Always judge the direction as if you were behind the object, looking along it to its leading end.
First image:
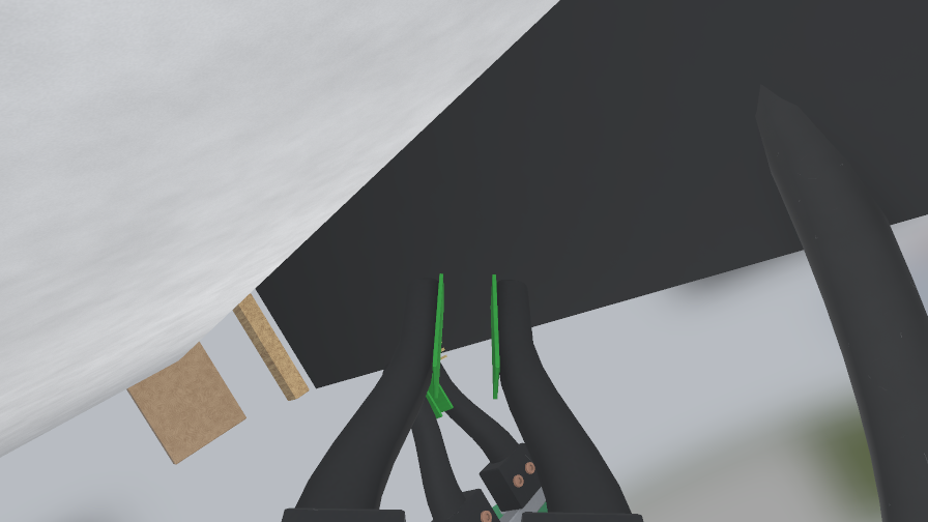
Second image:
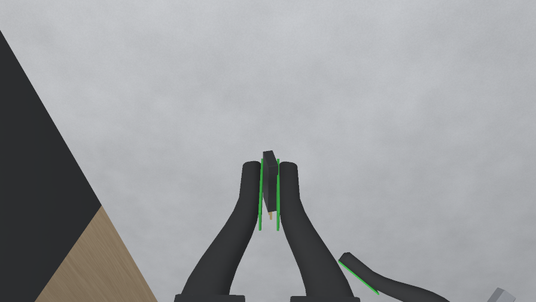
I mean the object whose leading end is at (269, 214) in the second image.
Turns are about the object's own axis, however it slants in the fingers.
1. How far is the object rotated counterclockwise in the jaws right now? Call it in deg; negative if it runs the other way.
14
